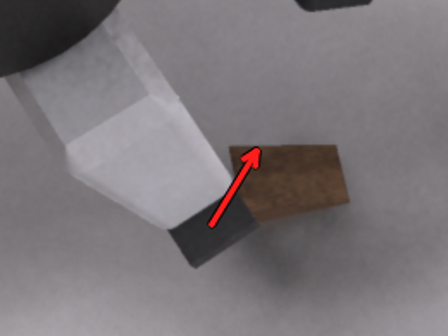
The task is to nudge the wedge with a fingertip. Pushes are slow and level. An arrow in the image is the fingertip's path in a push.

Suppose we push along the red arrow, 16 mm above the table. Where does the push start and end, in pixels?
From (211, 224) to (256, 150)

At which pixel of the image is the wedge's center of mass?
(279, 181)

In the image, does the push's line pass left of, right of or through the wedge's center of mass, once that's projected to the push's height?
Left of it

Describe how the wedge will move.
It slides, and turns clockwise by about 20° (seen from above).
